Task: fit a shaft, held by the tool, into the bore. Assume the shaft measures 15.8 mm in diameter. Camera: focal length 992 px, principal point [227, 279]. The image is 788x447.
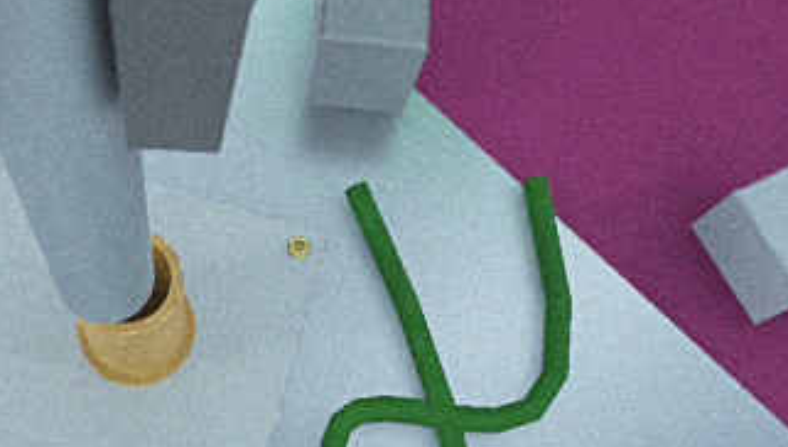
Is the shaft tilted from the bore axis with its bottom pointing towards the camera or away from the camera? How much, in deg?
1 degree away
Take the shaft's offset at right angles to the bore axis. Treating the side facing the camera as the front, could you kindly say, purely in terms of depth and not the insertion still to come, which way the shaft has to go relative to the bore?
Toward the back
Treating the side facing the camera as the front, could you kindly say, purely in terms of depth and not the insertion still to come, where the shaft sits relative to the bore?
In front of it
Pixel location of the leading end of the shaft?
[105, 276]
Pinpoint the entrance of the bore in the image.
[125, 279]
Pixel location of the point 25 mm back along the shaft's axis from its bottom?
[91, 222]
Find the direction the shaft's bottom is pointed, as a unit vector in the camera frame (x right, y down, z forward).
[-0.04, 0.30, 0.95]
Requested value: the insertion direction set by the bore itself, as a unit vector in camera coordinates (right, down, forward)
[-0.02, 0.32, 0.95]
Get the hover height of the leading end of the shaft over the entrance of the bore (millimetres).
12.7
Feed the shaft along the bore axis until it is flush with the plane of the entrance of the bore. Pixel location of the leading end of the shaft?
[112, 300]
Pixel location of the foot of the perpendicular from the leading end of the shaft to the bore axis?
[119, 254]
